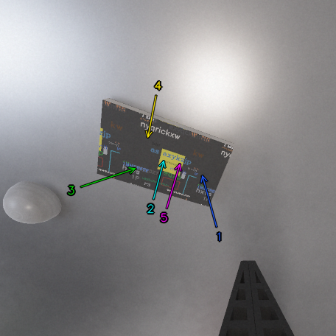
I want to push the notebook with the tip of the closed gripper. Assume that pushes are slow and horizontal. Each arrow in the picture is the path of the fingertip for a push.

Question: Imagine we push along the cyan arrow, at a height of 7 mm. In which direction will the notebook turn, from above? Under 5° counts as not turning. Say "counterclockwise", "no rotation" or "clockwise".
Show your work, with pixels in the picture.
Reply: The push goes from (153, 199) to (163, 161).
In the picture, it goes mostly up.
The center of mass is at (164, 158).
The push's line passes through the center of mass.
Pushing up, through the center of mass, slides it with almost no turn.
Answer: no rotation
